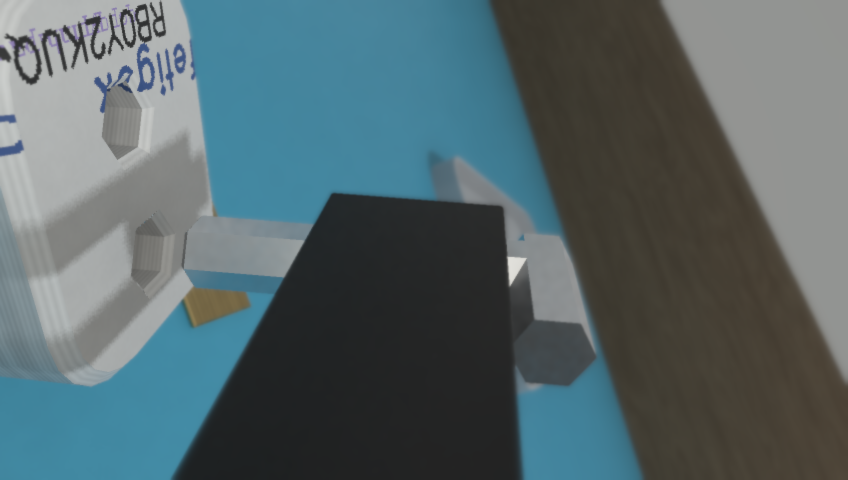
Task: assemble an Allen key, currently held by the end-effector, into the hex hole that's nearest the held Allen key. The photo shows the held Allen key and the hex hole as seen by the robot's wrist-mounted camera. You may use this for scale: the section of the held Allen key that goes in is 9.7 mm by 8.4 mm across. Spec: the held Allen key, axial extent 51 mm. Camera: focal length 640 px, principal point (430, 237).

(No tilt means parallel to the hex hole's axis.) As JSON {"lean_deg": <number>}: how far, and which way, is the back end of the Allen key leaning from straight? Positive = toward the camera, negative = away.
{"lean_deg": -2}

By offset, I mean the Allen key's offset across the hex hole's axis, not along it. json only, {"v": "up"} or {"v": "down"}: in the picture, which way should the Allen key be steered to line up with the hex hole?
{"v": "down"}

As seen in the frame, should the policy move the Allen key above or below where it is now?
Below

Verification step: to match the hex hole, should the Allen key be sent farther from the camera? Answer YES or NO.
YES

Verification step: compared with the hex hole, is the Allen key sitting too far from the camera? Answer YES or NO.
NO
